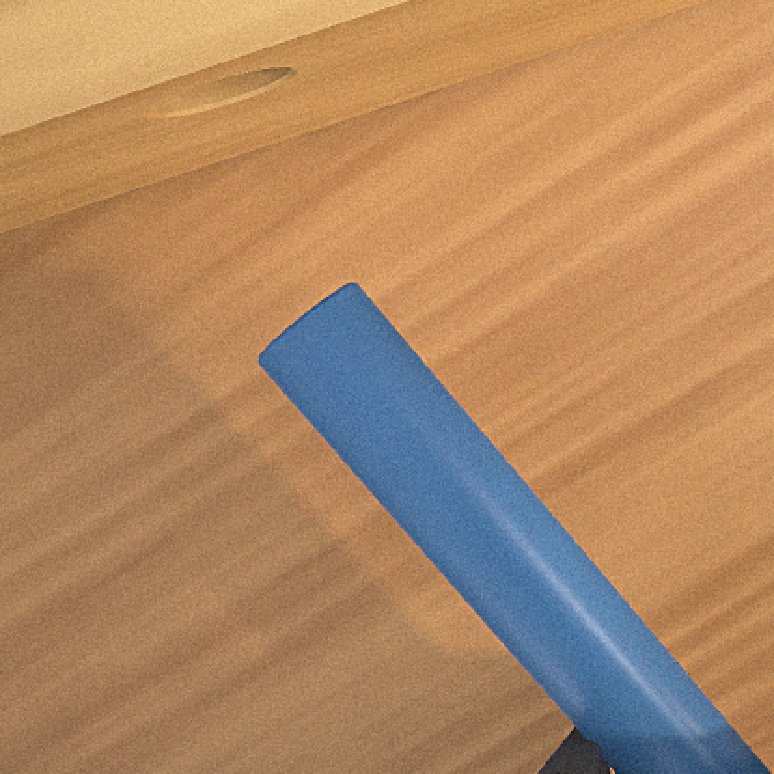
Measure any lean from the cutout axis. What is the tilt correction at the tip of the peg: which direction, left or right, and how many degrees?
Right, 20°
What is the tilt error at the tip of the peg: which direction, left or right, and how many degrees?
Left, 20°
